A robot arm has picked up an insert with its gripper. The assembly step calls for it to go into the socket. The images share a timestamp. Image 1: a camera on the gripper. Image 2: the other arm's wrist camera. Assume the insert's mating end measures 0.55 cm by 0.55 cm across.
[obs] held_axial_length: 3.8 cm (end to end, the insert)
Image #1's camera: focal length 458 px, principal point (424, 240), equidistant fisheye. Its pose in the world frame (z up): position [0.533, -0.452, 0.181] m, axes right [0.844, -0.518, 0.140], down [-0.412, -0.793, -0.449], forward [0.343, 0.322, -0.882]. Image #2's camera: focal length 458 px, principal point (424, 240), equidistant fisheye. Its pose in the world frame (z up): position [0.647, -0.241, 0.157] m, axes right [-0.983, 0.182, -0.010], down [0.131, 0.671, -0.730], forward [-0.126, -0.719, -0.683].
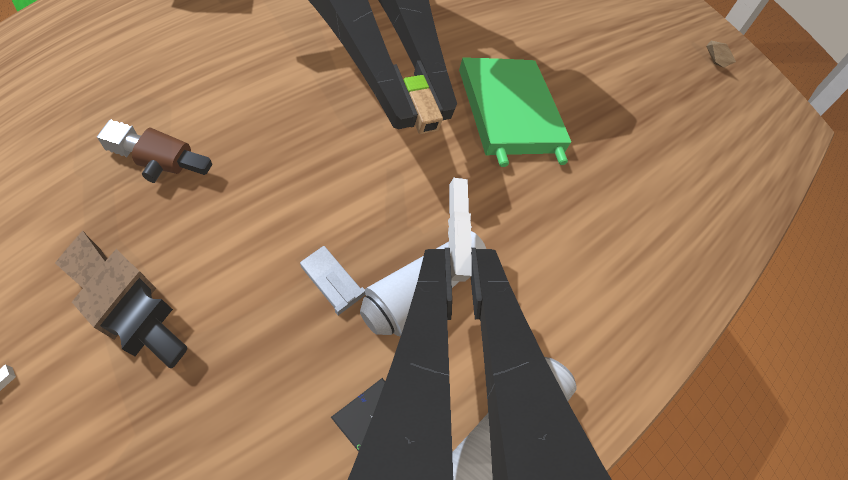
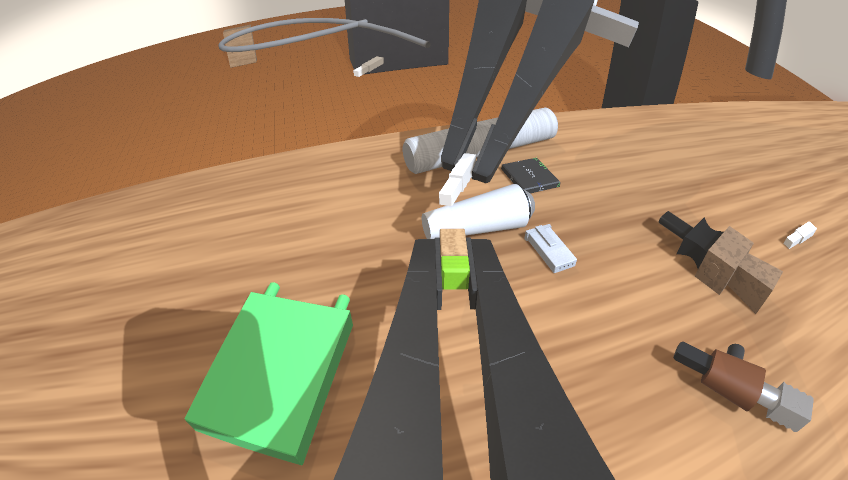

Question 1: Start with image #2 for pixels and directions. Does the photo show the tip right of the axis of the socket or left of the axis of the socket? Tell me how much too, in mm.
Left, 1.3 mm

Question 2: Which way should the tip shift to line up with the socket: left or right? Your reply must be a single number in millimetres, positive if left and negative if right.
-1.3

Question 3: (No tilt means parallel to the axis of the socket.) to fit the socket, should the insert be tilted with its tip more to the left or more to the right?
right

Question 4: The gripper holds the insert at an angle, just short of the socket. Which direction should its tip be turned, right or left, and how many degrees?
Right, 21 degrees

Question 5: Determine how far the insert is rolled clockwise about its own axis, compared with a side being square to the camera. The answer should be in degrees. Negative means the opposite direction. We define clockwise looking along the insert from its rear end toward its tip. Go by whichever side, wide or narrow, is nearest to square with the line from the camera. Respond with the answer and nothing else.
+30

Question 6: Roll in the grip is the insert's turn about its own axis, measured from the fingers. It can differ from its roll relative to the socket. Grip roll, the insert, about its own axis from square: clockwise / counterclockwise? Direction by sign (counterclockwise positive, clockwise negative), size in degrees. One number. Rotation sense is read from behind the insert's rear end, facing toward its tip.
-15

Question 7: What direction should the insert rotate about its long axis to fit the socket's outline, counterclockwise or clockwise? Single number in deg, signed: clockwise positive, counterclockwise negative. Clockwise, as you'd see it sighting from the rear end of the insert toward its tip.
-4

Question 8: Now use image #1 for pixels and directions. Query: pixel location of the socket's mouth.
(431, 126)

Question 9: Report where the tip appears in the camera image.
(458, 181)

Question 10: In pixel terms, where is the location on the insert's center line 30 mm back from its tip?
(460, 256)

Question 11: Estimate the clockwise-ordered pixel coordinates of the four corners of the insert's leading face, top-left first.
(453, 177), (467, 179), (462, 185), (449, 184)

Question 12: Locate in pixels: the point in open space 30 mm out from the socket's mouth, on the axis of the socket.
(458, 191)

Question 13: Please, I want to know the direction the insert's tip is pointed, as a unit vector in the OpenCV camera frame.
[0.01, -0.93, 0.36]

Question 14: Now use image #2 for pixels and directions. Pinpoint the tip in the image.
(445, 199)

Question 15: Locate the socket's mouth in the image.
(451, 238)

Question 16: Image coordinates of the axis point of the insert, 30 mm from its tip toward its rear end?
(465, 168)

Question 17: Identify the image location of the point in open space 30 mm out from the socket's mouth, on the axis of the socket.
(448, 196)

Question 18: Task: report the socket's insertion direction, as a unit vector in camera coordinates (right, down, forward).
[0.00, 0.59, -0.81]

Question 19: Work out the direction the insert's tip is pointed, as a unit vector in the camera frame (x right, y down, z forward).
[-0.35, 0.57, -0.75]

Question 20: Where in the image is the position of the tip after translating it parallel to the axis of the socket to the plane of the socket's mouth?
(448, 236)

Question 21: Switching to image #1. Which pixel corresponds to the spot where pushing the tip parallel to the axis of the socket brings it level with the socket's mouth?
(434, 125)

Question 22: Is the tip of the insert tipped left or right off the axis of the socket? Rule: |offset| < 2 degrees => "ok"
Right

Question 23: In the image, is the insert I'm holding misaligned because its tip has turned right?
Yes
